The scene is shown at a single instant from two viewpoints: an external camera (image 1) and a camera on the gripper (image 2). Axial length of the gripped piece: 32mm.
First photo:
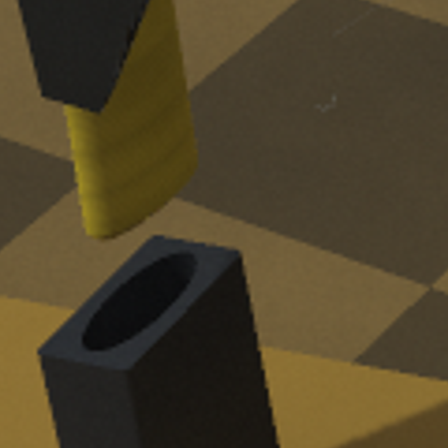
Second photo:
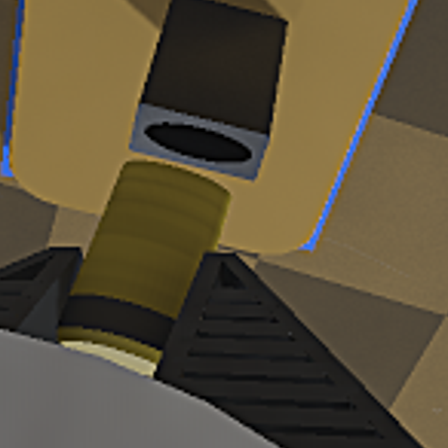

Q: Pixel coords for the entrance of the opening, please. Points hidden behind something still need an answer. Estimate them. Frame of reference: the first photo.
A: [140, 301]
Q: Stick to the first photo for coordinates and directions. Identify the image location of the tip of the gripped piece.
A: [144, 205]
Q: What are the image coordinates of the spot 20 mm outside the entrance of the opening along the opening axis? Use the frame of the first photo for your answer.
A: [98, 104]
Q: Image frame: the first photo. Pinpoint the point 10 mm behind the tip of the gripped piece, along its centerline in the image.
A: [127, 102]
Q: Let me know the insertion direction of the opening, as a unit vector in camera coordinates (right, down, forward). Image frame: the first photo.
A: [0.15, 0.88, 0.46]
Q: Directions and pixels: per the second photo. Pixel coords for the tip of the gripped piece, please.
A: [179, 177]
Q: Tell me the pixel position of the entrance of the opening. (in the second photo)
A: [198, 143]
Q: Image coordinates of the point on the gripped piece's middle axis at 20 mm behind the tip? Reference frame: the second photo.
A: [141, 284]
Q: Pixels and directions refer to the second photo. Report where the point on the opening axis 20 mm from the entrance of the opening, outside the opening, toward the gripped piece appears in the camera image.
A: [174, 243]
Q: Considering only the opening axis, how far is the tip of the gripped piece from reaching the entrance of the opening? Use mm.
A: 9 mm
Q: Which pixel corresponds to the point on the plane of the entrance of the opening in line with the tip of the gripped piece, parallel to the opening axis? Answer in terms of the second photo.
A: [189, 133]
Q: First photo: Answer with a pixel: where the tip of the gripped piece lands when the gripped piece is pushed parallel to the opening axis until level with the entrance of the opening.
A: [162, 293]
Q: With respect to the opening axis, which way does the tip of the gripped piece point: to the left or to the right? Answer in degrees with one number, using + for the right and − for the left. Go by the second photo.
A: 3.9
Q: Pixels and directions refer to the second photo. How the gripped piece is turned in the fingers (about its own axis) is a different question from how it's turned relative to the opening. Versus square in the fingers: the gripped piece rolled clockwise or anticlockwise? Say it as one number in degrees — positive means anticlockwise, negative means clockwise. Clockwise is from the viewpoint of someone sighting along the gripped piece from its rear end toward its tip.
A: -15.8
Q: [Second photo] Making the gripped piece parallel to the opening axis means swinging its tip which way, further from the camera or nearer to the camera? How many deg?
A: 0.0°
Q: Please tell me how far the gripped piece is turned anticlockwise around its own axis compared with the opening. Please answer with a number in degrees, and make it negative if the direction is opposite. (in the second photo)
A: -0.6
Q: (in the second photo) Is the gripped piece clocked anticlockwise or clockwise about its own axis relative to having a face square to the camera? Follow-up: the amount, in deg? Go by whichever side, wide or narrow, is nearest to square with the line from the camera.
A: Anticlockwise, 2.5°
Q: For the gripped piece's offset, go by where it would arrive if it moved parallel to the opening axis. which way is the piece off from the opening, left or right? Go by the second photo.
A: left
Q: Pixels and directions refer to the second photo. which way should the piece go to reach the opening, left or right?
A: right
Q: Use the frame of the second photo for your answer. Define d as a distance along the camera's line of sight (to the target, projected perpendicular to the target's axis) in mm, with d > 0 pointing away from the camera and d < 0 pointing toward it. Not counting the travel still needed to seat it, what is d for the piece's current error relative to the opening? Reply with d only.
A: -1
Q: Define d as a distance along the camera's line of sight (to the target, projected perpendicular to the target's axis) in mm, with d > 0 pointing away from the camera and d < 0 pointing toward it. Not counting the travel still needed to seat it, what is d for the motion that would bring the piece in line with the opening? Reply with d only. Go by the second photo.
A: 1
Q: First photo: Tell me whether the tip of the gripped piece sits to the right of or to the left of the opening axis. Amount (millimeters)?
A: Right, 2 mm
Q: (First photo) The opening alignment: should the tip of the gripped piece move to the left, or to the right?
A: Left
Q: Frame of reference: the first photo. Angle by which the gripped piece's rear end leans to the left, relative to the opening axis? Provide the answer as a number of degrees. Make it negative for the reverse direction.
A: -2.4
